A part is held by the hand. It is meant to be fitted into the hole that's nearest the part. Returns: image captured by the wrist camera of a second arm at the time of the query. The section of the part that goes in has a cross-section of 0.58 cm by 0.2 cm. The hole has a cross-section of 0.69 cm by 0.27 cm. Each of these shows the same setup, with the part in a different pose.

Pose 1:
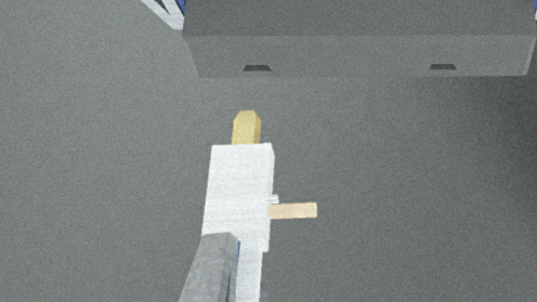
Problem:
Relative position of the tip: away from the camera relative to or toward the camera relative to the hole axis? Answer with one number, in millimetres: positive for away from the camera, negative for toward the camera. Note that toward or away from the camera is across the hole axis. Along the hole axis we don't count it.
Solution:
+1.9

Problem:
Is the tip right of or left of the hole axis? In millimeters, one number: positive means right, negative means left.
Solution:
-1.3

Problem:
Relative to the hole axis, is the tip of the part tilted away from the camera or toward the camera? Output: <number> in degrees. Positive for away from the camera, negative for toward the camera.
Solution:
+5
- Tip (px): (247,112)

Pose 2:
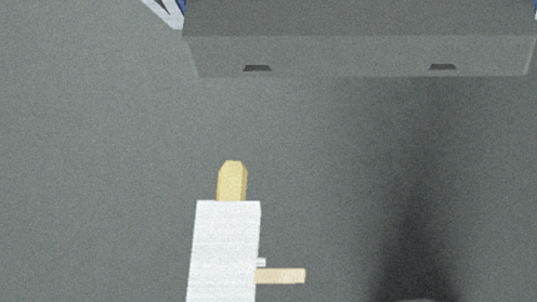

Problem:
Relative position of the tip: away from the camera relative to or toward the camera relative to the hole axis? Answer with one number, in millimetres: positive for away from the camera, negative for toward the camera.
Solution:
+1.7

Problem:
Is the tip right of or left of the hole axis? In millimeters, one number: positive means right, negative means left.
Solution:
-3.3

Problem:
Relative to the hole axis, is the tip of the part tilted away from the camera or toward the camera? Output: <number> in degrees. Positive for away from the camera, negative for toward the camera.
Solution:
0
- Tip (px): (233,162)

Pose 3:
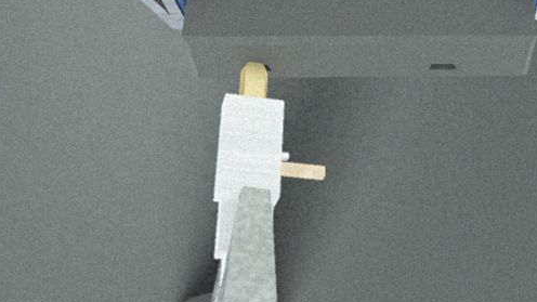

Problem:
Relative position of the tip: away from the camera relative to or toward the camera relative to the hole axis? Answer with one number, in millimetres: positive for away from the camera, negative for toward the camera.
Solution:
-3.0

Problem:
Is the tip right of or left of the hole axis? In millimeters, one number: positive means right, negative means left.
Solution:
-0.4
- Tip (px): (255,64)

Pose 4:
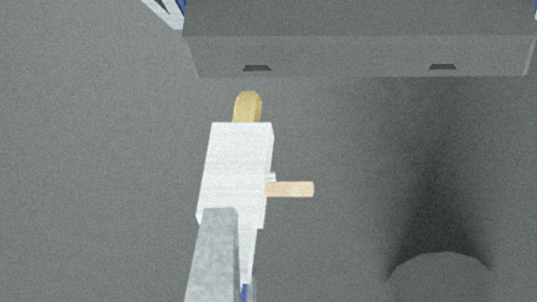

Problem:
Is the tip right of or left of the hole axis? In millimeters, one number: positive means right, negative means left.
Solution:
-1.3

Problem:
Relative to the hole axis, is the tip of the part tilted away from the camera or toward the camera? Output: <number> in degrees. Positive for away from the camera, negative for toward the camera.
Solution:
+7
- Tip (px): (249,93)
